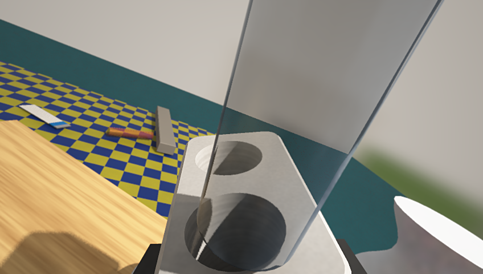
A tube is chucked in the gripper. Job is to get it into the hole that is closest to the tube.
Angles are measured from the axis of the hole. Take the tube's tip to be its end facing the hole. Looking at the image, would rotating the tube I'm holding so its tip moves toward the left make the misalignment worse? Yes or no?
Yes
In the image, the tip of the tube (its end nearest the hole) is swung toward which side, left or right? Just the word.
left
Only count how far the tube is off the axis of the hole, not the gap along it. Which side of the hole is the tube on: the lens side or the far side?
the lens side
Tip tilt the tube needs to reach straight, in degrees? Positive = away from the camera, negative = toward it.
-5°
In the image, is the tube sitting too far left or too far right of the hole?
Right
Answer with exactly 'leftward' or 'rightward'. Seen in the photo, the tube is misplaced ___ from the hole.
rightward
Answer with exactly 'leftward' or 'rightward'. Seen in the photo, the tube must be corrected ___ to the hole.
leftward
